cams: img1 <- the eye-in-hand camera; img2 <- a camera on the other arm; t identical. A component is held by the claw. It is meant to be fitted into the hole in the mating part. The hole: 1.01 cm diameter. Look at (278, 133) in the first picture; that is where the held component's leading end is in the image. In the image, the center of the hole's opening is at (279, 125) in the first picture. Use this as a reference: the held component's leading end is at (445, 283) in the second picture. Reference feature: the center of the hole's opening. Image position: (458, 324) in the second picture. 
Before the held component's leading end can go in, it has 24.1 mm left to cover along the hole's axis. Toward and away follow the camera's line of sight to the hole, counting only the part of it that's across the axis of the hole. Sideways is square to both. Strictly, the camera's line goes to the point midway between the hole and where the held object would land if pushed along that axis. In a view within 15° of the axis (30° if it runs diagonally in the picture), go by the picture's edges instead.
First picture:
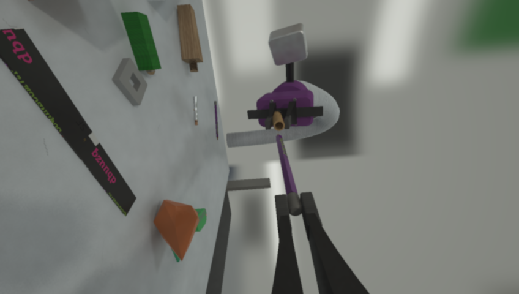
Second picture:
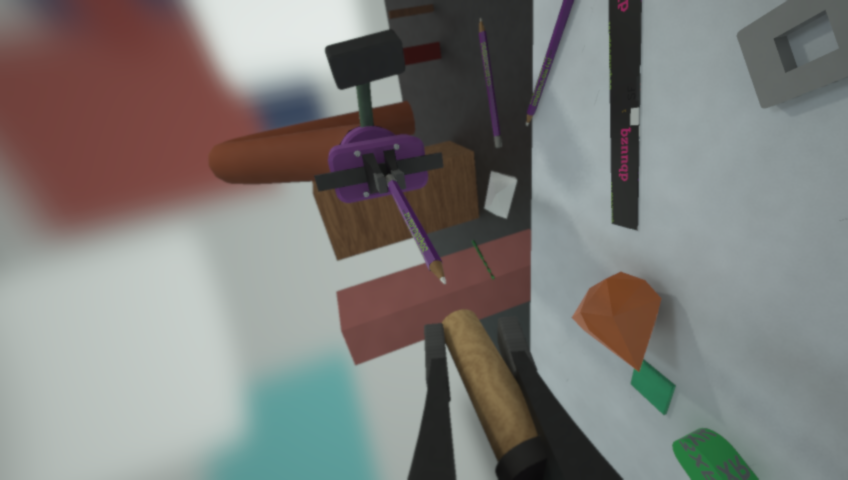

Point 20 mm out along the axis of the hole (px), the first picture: (280, 131)
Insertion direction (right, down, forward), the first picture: [0.01, -0.41, 0.91]
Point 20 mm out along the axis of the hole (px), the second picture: (440, 289)
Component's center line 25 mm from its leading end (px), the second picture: (428, 251)
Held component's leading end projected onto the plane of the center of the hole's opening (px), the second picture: (467, 324)
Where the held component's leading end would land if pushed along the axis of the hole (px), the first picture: (276, 127)
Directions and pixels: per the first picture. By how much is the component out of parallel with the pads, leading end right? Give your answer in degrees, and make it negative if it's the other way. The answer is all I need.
0
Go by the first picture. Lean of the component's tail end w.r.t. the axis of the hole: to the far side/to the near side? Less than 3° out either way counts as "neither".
neither
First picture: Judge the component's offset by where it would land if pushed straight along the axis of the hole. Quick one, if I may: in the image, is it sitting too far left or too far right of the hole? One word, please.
left
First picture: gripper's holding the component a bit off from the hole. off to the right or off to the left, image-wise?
to the left
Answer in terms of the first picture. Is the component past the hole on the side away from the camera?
Yes
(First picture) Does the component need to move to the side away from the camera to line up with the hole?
No
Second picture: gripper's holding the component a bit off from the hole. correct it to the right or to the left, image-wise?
to the left
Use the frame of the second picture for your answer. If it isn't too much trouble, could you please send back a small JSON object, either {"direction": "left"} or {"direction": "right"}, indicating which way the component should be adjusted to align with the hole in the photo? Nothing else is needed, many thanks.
{"direction": "left"}
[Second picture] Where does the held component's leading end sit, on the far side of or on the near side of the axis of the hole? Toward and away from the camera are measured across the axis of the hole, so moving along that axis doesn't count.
Far side
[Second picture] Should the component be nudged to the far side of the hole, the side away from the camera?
No
